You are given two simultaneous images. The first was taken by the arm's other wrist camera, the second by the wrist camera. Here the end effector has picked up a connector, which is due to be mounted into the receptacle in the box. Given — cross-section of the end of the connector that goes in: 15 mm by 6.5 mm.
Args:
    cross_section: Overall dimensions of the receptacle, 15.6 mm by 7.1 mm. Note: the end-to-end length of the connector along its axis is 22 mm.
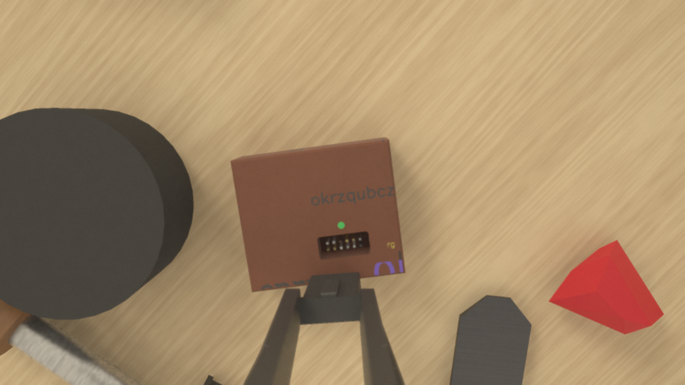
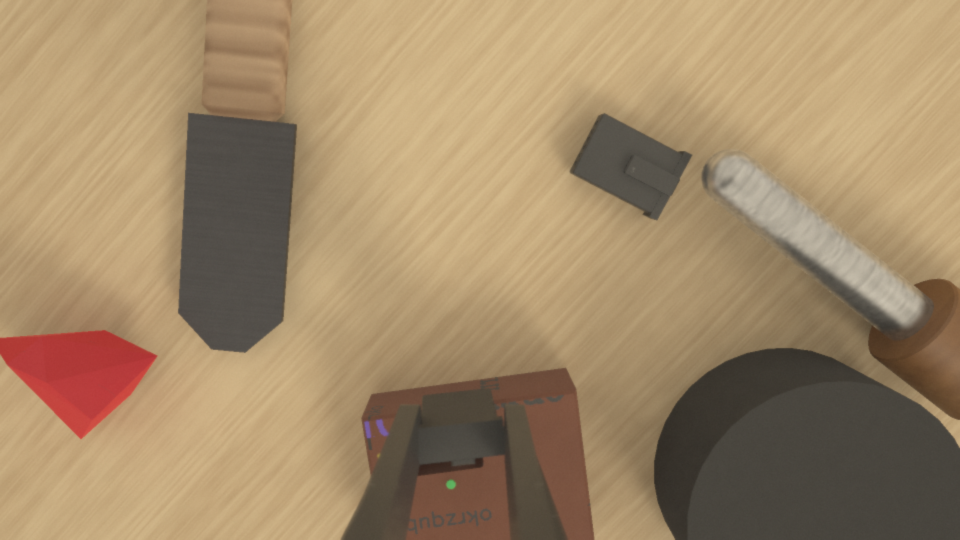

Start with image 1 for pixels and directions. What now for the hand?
Swing the connector's back end 2° right, pivoting on its leading end. Twist it 2° counterclockwise, as seen from its back end. Move the connector 2 mm right and 12 mm to the near side. Then push it straight in.
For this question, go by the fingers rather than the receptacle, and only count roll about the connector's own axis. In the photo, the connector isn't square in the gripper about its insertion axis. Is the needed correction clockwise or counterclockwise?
Clockwise
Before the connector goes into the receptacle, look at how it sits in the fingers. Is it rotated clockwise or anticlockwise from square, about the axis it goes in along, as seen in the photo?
It's rotated anticlockwise from square.
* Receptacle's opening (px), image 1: (344, 245)
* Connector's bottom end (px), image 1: (336, 283)
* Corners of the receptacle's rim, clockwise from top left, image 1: (316, 237), (368, 230), (371, 253), (320, 260)
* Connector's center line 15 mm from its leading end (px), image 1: (332, 300)
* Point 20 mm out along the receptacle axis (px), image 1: (343, 263)
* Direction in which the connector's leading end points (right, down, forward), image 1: [0.06, -0.15, 0.99]
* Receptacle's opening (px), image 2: (447, 456)
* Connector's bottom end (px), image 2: (457, 405)
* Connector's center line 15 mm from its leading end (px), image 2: (460, 429)
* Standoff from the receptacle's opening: 0 mm
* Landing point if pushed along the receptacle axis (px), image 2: (457, 404)
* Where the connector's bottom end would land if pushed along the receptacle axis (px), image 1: (336, 283)
